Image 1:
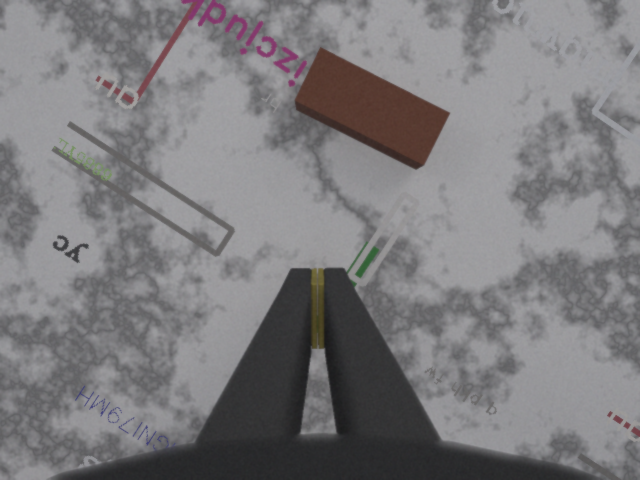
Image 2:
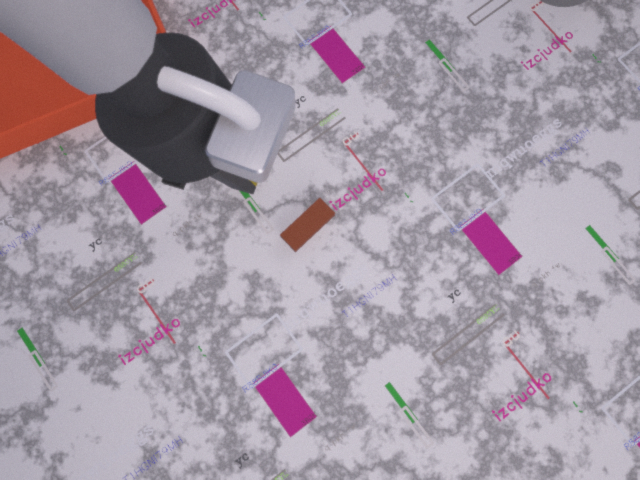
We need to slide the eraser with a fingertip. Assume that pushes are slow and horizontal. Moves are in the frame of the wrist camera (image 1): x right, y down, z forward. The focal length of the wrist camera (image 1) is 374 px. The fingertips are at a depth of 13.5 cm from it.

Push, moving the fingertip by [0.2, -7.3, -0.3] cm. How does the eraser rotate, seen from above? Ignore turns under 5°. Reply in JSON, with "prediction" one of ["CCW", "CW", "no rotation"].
{"prediction": "CW"}

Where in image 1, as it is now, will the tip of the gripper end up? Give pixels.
[323, 93]

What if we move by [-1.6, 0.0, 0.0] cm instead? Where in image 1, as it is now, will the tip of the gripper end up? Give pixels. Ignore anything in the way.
[273, 298]

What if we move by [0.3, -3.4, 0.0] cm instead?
[327, 205]
